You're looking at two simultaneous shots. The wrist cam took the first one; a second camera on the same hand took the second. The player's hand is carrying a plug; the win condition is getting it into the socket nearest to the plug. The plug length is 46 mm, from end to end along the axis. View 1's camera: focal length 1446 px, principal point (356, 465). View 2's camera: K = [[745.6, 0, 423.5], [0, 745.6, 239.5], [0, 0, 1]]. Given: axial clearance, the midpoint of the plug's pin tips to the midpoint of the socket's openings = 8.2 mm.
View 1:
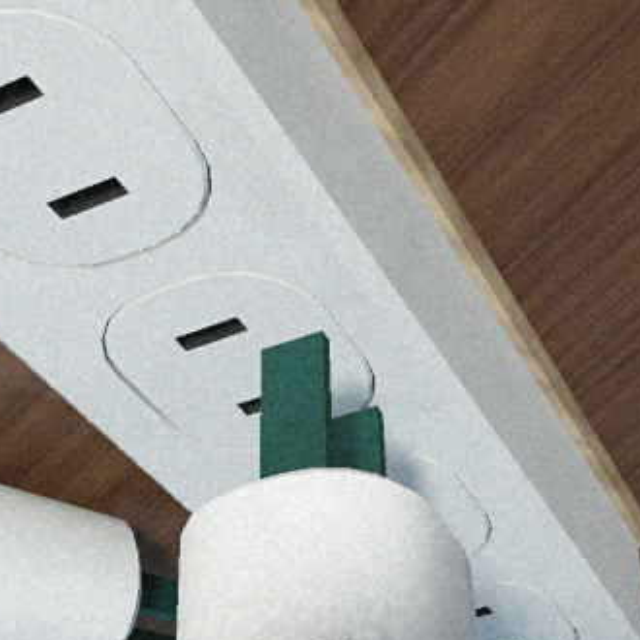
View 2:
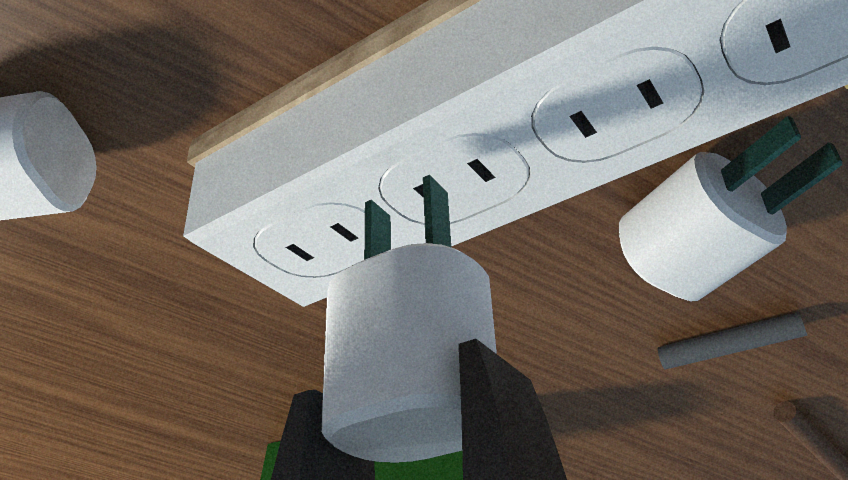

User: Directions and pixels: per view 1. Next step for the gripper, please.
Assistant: Move the plug 8.1 mm to the left and 8.8 mm further from the camera. Then push it straight in.

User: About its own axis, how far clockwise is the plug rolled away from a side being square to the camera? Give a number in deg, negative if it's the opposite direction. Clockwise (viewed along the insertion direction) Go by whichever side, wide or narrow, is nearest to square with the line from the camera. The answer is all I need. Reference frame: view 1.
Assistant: -24

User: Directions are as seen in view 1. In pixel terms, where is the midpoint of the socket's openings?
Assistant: (242, 368)

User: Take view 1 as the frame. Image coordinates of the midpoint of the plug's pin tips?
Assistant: (323, 379)

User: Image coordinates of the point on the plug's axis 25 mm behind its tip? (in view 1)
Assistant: (330, 611)

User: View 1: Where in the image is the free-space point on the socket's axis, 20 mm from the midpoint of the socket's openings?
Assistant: (241, 534)

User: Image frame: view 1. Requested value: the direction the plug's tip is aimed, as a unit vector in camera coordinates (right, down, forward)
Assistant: [-0.04, -0.83, 0.56]

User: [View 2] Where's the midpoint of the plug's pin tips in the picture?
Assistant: (406, 195)

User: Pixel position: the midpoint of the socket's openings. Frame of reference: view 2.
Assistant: (454, 183)

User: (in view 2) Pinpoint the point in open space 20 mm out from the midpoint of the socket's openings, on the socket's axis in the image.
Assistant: (461, 267)

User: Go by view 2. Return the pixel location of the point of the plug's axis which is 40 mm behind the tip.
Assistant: (411, 400)

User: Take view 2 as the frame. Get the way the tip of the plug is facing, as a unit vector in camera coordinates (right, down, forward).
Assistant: [-0.04, -0.83, 0.56]

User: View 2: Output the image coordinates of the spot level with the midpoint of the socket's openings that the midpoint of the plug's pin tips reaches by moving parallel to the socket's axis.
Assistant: (404, 161)

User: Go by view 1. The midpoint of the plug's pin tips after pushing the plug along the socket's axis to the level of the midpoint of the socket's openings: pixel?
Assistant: (321, 313)

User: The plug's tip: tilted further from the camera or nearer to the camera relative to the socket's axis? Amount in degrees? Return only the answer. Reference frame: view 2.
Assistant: 0 degrees

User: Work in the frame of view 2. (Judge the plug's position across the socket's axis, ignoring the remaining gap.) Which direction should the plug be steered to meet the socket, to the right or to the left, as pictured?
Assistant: It should be steered to the right.

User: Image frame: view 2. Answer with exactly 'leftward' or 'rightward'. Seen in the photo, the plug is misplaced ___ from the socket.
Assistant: leftward
